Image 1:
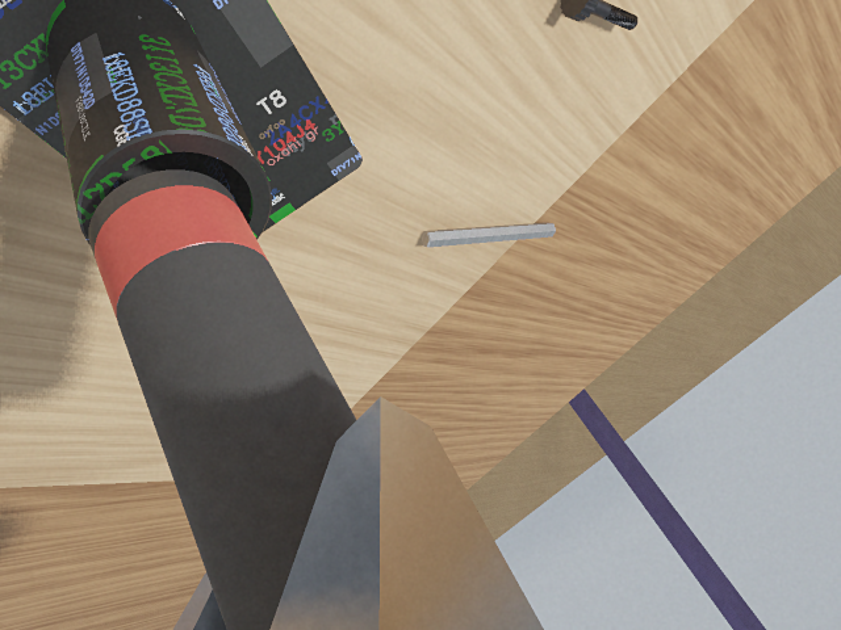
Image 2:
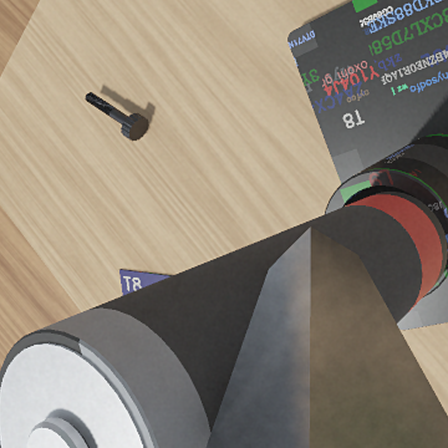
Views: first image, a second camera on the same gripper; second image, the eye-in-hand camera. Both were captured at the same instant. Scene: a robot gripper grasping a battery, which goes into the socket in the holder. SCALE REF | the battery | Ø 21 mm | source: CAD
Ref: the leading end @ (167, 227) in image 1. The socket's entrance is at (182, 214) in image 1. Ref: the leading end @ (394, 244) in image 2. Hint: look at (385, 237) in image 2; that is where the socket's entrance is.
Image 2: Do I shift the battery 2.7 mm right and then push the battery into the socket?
No. That move goes the wrong way. Tilt the battery's rear end 4 degrees right and 4 degrees down in the image, pivoting on its leading end. Move the battery 2.7 mm left. Then guide it straight in.
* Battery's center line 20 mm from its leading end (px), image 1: (213, 328)
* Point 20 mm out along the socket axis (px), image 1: (215, 308)
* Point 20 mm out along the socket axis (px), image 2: (347, 275)
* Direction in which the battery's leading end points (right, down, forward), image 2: [0.48, -0.10, 0.87]
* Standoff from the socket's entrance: 2.2 mm
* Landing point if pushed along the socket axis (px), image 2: (398, 241)
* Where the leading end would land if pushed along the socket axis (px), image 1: (164, 217)
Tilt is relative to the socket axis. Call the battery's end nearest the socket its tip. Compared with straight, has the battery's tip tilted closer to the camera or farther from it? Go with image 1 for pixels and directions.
Closer to the camera.
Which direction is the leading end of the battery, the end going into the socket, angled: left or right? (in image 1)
left
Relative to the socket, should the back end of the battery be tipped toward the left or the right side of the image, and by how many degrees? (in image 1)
Toward the left side, 5 degrees
